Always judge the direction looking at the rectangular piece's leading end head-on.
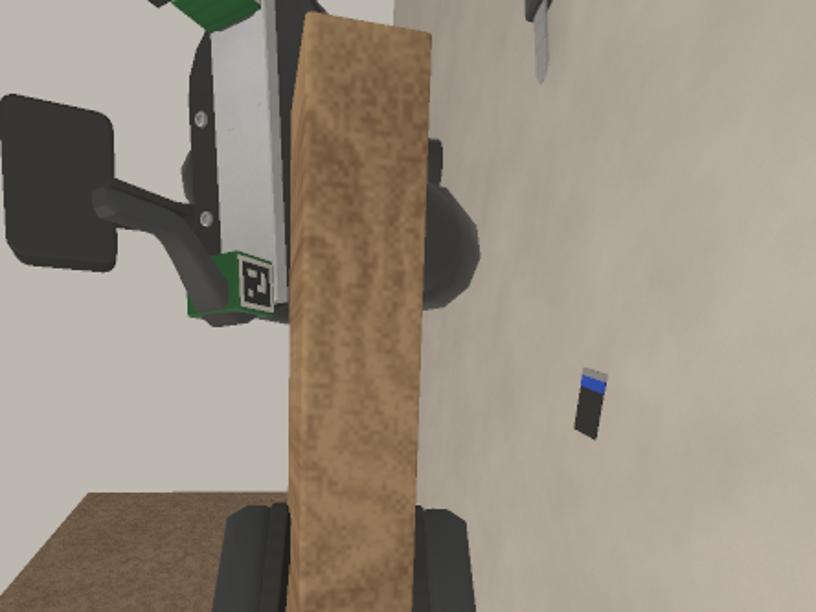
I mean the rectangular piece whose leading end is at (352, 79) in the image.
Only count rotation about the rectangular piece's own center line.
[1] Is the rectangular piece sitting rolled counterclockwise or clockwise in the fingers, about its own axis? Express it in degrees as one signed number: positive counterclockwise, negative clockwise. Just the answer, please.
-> 10
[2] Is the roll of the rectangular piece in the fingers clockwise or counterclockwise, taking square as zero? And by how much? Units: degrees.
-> counterclockwise, 10 degrees
